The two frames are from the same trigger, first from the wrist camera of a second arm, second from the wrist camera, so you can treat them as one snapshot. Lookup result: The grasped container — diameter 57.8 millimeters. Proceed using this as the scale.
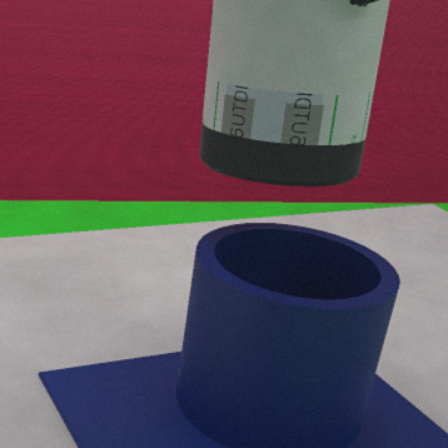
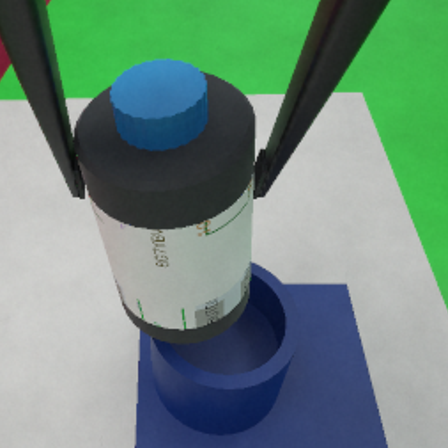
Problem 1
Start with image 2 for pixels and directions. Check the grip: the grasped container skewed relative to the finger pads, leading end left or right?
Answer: Right
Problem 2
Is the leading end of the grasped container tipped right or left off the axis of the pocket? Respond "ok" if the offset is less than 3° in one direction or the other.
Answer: Right
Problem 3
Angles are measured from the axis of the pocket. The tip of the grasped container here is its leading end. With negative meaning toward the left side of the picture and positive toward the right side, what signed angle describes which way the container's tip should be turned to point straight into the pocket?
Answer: -5°
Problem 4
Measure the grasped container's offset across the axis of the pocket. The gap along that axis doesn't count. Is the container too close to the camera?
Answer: Yes.
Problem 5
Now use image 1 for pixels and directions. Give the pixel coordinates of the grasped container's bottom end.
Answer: (277, 167)
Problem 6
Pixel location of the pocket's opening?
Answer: (296, 261)
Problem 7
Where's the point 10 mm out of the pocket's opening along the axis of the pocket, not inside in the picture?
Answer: (301, 235)
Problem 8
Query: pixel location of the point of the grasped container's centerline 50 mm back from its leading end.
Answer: (296, 23)
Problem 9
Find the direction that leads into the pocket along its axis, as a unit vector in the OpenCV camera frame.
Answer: [-0.10, 0.89, 0.45]
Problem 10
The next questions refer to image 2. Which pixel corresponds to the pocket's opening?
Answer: (223, 316)
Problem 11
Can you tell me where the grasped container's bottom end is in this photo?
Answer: (184, 287)
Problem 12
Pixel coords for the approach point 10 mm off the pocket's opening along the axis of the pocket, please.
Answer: (224, 305)
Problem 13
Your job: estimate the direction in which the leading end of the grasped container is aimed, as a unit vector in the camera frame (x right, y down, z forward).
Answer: [0.13, 0.64, 0.75]
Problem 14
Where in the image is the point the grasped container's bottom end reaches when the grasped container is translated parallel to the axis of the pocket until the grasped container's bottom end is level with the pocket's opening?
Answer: (183, 319)
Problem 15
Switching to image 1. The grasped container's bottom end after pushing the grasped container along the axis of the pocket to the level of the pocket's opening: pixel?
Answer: (264, 240)
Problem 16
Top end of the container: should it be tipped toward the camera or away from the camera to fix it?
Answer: toward
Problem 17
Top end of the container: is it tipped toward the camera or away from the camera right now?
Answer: away
